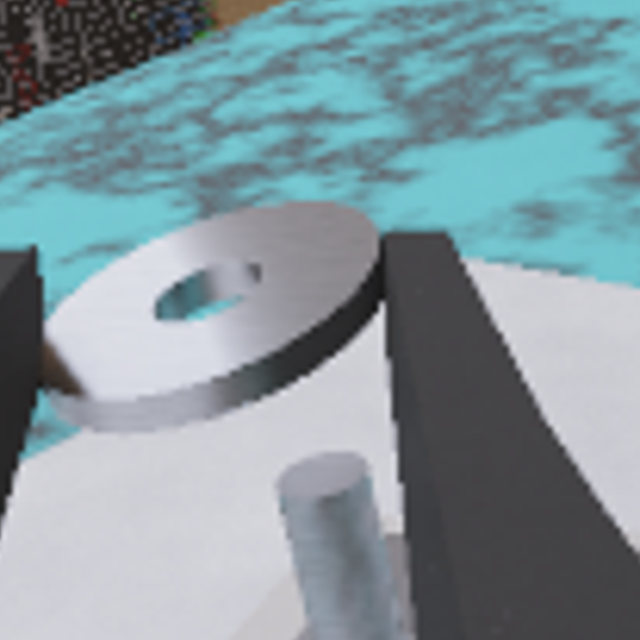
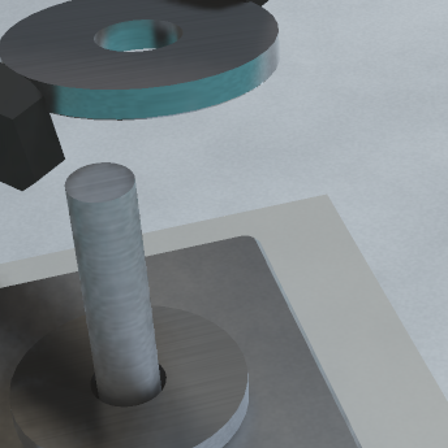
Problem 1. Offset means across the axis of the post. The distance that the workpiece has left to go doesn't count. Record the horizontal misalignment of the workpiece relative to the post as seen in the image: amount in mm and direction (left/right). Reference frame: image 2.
7.4 mm right
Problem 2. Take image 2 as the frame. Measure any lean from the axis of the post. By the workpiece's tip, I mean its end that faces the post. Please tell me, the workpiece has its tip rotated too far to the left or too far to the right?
Too far to the left.
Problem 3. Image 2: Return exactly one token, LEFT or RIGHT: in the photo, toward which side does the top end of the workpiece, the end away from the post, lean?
RIGHT
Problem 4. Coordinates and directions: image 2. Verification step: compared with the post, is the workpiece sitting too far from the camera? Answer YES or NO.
YES
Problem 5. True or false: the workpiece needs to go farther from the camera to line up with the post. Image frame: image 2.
False
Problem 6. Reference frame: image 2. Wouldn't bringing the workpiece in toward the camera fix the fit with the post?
Yes
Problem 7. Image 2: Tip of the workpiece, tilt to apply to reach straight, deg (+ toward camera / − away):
-9°
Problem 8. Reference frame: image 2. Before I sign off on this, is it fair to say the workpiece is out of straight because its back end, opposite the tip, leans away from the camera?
Yes
